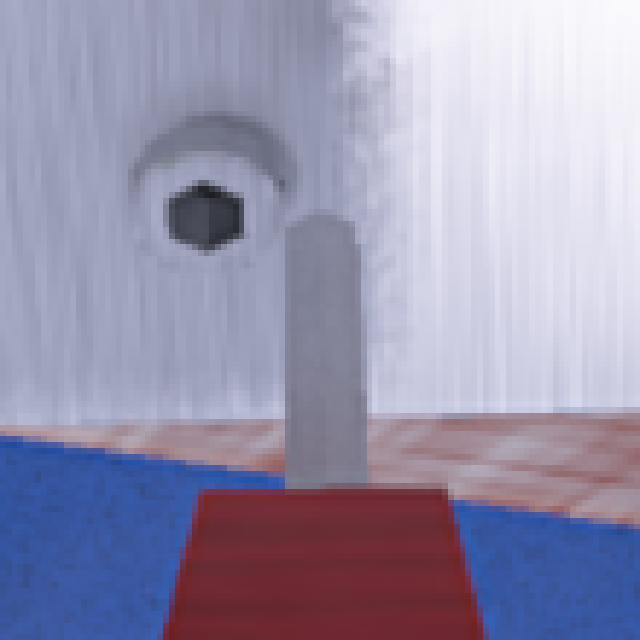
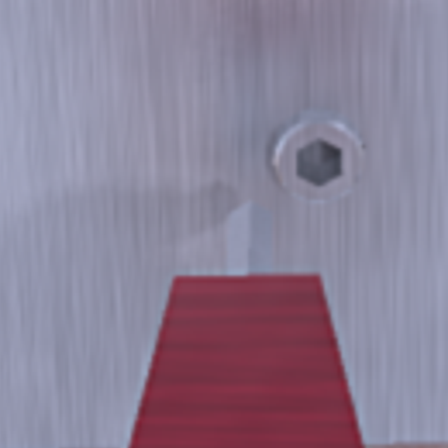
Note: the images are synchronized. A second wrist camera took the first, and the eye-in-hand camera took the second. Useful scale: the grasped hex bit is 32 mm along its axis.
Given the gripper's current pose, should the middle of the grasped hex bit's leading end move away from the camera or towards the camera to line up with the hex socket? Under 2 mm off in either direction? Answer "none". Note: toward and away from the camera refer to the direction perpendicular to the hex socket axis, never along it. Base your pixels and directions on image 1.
away
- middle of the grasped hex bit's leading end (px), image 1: [322, 239]
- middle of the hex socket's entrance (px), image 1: [205, 217]
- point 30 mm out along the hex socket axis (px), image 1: [188, 576]
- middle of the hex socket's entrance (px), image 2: [319, 162]
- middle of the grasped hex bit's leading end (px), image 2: [251, 223]
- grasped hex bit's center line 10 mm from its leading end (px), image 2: [249, 263]
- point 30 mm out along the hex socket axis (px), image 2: [331, 302]
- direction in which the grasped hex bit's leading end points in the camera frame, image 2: [0.01, -0.19, 0.98]
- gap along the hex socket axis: 7 mm
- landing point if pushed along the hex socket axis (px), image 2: [251, 194]
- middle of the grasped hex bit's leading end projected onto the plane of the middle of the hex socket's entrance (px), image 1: [321, 169]

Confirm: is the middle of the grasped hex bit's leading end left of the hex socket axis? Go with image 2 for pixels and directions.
yes

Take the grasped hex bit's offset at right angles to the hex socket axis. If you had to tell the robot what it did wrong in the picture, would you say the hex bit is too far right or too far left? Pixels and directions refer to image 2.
I'd say it's too far left.

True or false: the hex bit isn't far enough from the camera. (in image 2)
False
